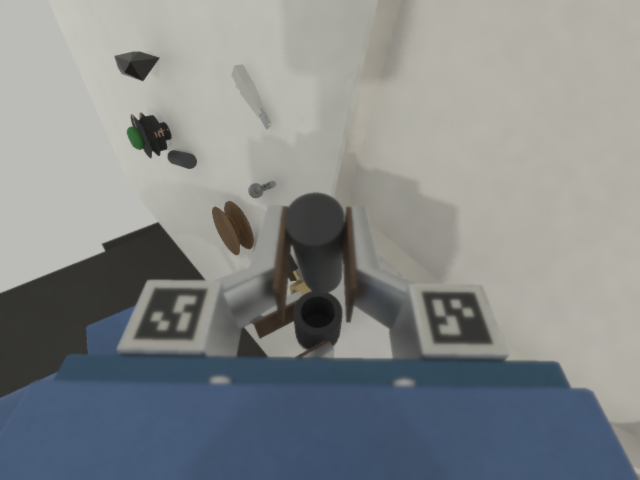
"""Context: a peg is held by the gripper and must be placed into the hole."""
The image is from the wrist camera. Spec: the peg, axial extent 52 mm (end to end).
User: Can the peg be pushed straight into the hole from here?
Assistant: No. Tilt the peg's tail end 3.2° right and 16.5° to the far side, pivoting on its leading end. Shift the peg 1.8 mm left and 3.3 mm to the near side. Then push it straight in.

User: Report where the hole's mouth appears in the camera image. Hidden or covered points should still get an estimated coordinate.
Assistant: (317, 311)

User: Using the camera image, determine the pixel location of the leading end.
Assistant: (322, 274)

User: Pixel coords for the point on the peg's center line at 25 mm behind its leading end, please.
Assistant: (319, 253)

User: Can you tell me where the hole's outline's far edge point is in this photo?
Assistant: (318, 296)

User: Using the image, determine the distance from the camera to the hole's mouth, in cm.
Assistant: 15.8 cm

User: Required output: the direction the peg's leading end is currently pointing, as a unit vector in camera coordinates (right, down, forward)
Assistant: [0.05, 0.41, 0.91]

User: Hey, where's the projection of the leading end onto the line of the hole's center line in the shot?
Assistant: (318, 280)

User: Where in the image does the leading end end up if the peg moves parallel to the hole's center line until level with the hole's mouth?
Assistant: (321, 305)

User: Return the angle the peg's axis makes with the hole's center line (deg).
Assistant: 16.8
